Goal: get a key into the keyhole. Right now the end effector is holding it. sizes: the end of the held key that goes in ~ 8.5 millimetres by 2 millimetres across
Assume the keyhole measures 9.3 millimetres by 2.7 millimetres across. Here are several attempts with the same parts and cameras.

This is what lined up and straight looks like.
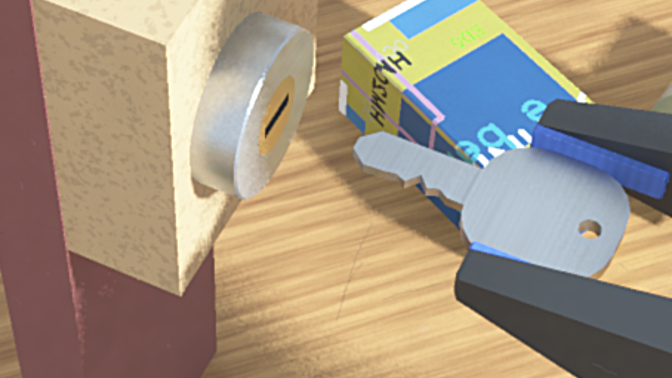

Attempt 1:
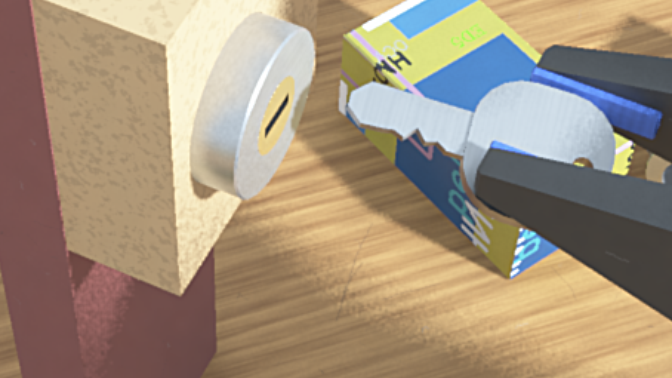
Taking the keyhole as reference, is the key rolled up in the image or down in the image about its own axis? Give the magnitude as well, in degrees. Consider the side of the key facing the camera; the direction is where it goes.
Down, 15°
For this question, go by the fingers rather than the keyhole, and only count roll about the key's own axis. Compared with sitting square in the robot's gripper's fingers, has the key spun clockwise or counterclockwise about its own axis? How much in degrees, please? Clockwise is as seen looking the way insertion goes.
Counterclockwise, 17°
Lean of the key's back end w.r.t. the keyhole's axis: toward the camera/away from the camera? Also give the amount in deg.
Away, 17°
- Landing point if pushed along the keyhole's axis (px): [297, 81]

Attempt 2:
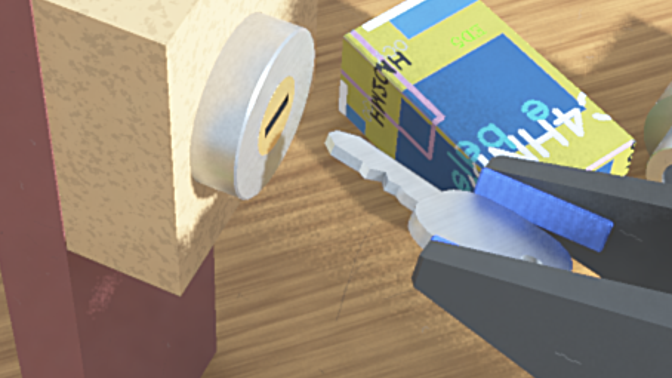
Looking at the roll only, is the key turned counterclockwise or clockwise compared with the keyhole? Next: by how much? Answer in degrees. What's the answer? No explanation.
Clockwise, 31°
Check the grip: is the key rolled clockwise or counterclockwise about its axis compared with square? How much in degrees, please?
Clockwise, 5°
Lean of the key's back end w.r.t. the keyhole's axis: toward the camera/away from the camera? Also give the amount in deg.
Toward, 9°
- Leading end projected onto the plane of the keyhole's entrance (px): [276, 116]

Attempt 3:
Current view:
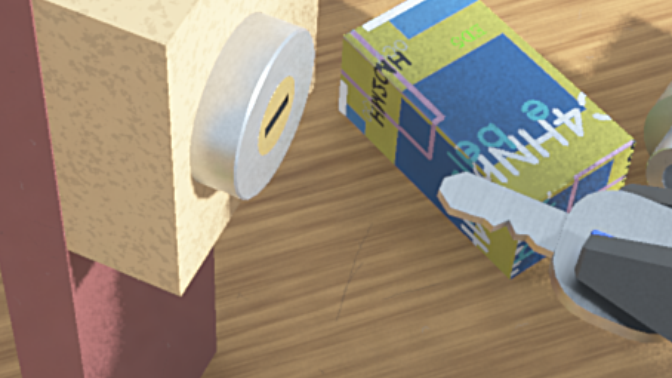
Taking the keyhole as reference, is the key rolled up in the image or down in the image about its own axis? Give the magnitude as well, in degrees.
Down, 2°
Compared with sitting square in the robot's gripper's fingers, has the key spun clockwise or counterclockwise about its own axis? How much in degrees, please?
Counterclockwise, 29°
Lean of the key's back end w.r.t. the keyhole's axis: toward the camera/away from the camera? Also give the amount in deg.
Away, 9°
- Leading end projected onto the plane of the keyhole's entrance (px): [274, 123]

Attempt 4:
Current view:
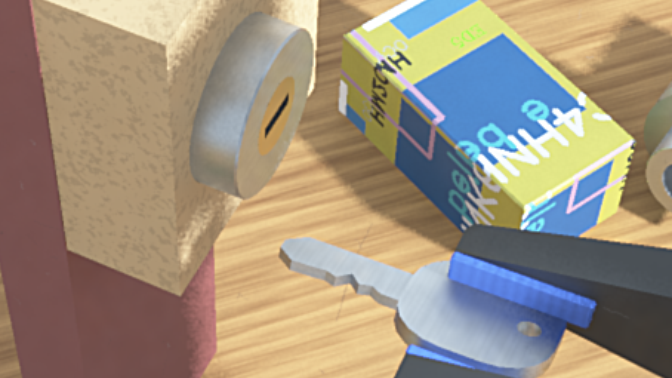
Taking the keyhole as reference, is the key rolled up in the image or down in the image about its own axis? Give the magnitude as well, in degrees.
Up, 21°
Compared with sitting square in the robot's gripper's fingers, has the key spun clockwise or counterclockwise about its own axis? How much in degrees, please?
Clockwise, 19°
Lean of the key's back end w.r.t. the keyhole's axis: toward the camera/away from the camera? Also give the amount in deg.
Away, 2°
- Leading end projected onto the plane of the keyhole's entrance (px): [207, 217]

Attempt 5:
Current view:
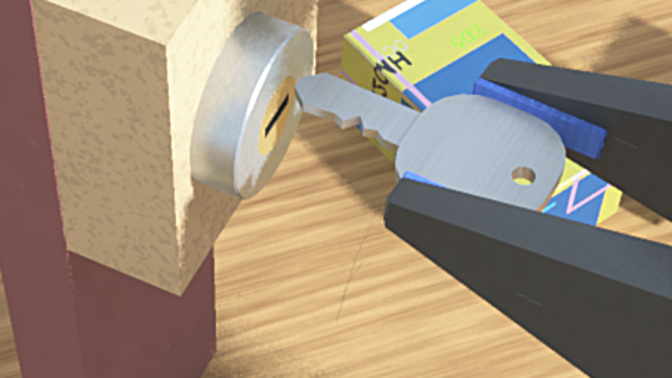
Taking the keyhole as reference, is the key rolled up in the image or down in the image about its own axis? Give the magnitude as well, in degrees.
Up, 2°
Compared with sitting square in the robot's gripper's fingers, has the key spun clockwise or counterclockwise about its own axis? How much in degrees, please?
Counterclockwise, 7°
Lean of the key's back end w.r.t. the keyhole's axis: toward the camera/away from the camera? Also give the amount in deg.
Toward, 2°
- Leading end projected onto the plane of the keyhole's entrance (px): [286, 81]

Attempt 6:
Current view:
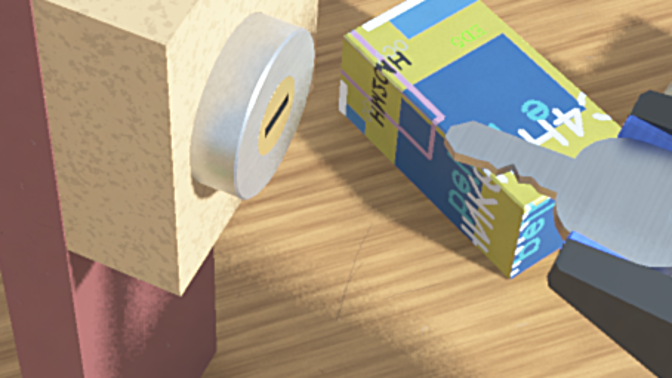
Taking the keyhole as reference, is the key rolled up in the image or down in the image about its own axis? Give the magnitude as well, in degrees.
Up, 2°
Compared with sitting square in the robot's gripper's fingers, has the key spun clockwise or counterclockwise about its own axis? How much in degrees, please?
Clockwise, 2°
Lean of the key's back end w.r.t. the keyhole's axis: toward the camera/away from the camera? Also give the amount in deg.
0°
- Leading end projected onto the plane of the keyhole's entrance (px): [299, 79]
